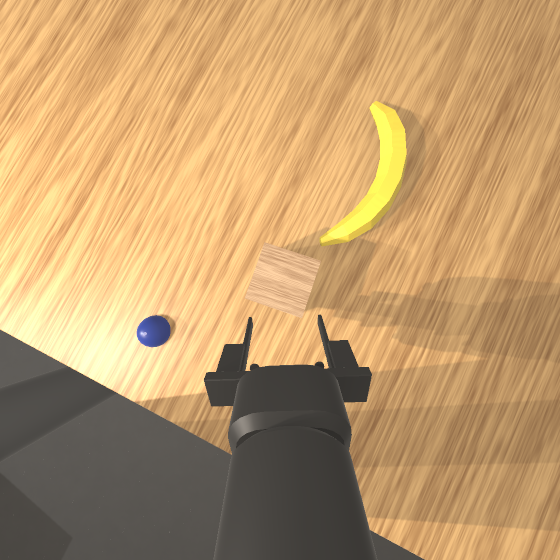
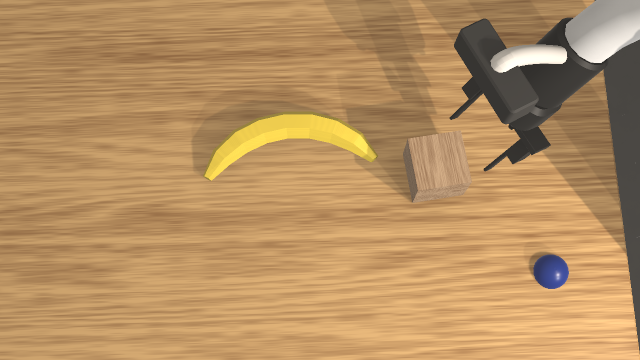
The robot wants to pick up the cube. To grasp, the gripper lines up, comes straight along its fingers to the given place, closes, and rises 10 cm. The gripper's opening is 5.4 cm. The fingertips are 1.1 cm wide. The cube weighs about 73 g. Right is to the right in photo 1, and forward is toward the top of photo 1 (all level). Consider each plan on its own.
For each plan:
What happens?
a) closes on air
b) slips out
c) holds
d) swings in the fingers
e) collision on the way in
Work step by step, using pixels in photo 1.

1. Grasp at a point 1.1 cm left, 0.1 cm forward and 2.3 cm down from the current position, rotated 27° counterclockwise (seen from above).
Open fingertips: (247, 331) and (297, 302)
Their height above the table: 2.1 cm
Way in: a finger hits the cube at (303, 310).
Answer: e

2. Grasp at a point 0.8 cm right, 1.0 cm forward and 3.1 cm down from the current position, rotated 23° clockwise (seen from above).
Open fingertips: (267, 297) and (319, 316)
Their height above the table: 1.4 cm
Way in: a finger hits the cube at (261, 303).
Answer: e
